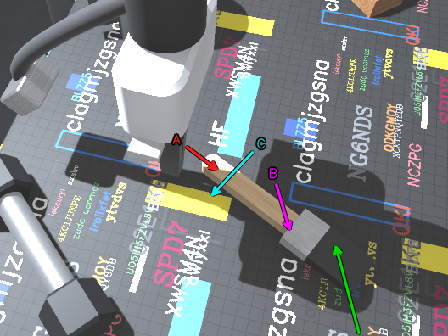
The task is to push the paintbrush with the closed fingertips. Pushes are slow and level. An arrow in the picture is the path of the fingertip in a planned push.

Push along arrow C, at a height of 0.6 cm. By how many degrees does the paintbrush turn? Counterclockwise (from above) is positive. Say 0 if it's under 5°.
21
